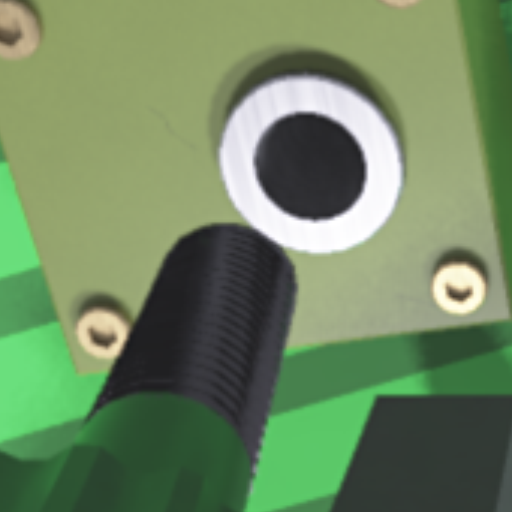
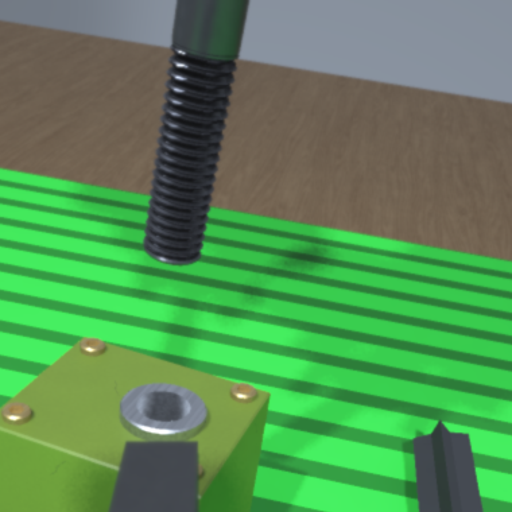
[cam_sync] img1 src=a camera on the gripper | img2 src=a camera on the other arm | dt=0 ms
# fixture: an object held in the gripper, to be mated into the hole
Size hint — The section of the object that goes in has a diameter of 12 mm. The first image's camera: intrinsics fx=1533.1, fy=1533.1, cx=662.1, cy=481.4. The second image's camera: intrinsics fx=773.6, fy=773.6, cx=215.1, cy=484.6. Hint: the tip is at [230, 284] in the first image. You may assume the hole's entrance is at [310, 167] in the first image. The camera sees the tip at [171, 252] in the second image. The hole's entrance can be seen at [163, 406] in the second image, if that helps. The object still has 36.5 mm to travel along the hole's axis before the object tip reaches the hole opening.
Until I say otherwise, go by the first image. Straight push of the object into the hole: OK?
No. Tilt the object's rear end 5.4 deg left, pivoting on its tip. Shift the object 0.7 mm right. Then push it straight in.

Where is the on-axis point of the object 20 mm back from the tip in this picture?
[198, 372]

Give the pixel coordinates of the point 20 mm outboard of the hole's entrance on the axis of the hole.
[275, 225]

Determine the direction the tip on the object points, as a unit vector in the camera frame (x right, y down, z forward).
[-0.13, -0.45, 0.88]

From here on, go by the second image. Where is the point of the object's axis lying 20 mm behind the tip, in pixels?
[188, 150]

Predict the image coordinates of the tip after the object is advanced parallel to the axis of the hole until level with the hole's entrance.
[160, 404]

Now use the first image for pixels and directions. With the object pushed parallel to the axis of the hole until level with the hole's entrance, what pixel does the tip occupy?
[304, 167]

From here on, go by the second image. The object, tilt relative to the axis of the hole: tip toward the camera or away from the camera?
away

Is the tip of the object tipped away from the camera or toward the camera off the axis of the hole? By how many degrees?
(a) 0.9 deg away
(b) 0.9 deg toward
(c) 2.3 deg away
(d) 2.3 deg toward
c
